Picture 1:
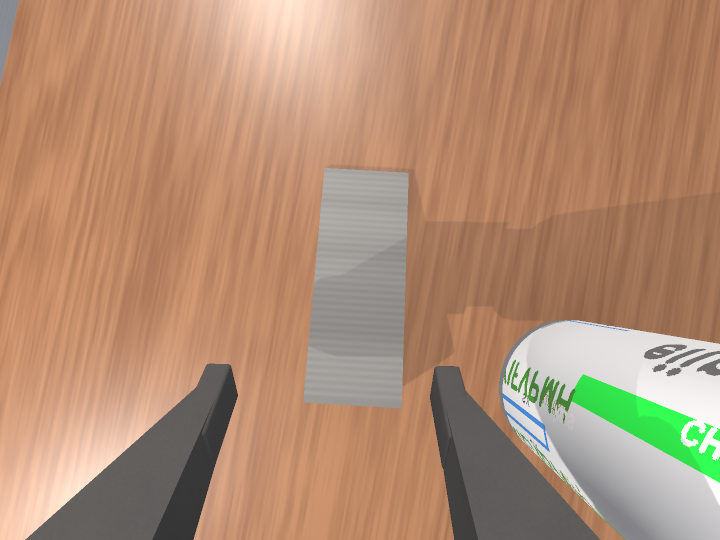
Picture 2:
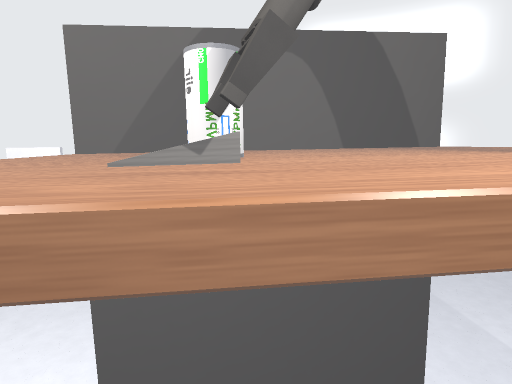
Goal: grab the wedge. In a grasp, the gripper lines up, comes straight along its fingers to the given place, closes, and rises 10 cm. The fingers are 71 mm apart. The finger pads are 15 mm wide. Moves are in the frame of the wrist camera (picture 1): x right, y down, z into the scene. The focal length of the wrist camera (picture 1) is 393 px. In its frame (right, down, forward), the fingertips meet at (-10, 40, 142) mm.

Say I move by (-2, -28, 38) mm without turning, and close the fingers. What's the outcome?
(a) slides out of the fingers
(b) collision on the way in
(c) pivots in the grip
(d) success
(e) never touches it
d
